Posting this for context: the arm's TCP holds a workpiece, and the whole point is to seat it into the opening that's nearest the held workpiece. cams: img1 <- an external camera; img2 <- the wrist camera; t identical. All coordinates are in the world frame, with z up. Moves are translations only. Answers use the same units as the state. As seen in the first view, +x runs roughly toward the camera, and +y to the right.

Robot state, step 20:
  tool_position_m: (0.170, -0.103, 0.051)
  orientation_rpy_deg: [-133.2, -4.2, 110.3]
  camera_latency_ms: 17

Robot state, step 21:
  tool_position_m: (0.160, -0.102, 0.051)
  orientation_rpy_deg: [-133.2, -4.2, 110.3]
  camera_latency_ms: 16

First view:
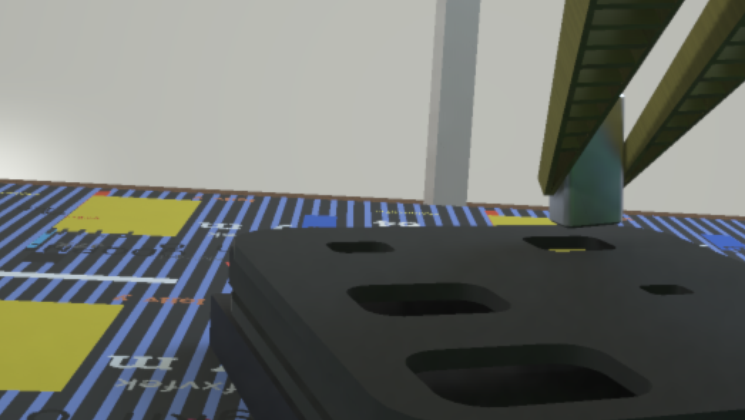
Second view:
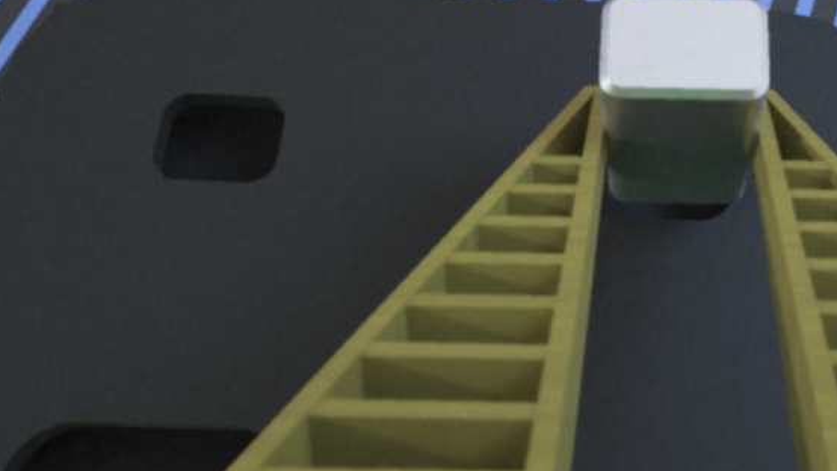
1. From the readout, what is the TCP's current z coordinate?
0.051 m
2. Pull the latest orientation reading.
[-133.2, -4.2, 110.3]
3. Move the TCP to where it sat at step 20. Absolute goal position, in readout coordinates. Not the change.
(0.170, -0.103, 0.051)
